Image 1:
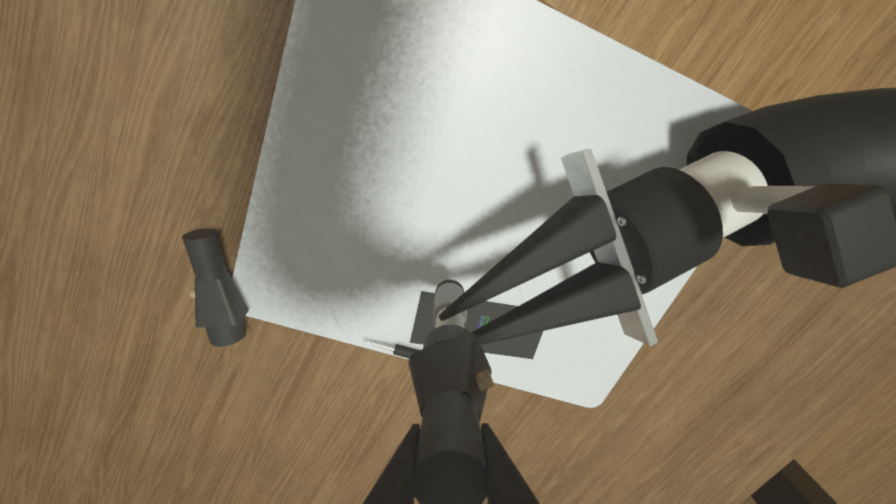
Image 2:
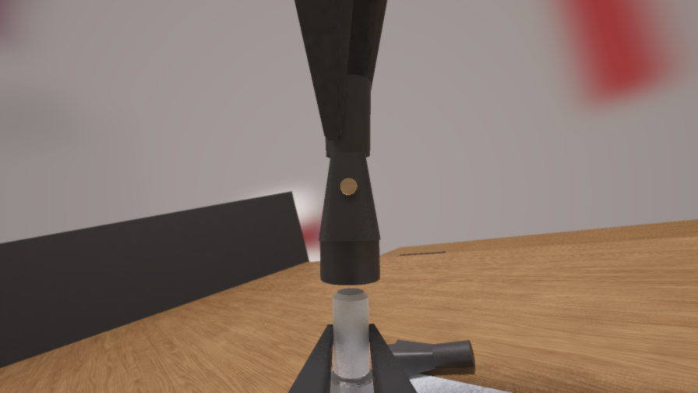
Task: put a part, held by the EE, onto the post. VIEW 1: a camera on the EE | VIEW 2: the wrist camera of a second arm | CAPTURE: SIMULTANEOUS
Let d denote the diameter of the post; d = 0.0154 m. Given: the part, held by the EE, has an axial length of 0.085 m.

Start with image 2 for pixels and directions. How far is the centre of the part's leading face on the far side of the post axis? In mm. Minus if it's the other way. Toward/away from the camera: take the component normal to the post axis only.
0.0
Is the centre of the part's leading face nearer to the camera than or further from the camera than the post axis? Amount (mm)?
0.0 mm
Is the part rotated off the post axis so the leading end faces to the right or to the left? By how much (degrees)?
0°
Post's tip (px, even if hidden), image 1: (449,344)
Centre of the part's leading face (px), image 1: (449,349)
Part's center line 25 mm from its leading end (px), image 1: (450,375)
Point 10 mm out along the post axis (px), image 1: (450,353)
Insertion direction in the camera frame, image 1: [0.00, -0.20, 0.98]
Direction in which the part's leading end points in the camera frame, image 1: [0.00, -0.20, 0.98]
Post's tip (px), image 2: (350,291)
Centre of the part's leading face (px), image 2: (350,278)
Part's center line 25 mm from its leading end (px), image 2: (349,220)
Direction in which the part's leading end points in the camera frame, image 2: [0.02, 1.00, -0.04]
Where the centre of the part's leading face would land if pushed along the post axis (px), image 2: (350,291)
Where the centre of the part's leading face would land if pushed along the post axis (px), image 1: (449,344)
